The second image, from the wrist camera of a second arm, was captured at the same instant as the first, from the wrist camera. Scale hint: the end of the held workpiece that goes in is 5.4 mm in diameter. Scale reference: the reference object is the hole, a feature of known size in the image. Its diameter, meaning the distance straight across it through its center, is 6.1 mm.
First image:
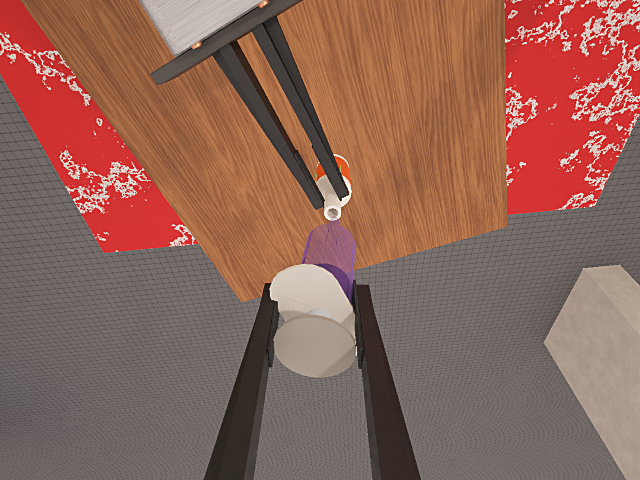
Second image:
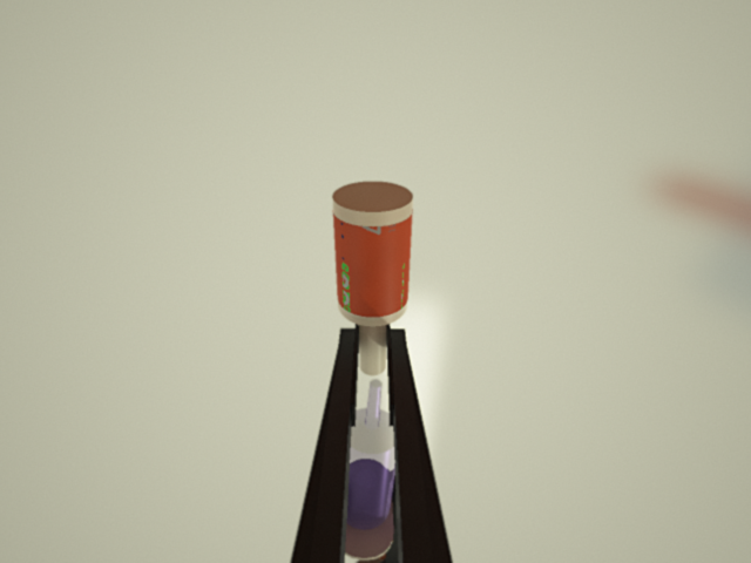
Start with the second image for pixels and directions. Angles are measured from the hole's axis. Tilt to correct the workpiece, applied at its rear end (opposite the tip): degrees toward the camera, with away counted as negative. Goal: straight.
-2.2°

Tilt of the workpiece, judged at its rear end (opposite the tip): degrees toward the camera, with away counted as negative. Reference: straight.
2.2°

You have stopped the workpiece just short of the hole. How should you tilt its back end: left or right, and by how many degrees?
Right, 4.0°

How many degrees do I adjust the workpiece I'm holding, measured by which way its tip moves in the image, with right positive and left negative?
-4.0°

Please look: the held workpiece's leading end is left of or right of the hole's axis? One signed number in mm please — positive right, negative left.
1

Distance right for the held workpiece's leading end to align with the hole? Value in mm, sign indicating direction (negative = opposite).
-1
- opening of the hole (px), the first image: (332, 213)
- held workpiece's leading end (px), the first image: (334, 220)
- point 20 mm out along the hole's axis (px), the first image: (332, 231)
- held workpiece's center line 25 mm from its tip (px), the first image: (330, 245)
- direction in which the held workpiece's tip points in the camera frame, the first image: [0.11, -0.52, 0.85]
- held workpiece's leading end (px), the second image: (376, 383)
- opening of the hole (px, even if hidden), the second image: (372, 366)
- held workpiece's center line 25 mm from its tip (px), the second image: (371, 431)
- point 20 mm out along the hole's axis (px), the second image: (372, 405)
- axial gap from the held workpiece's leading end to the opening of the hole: 8 mm
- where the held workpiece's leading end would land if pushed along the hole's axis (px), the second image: (376, 365)
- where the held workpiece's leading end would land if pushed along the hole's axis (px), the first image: (334, 212)
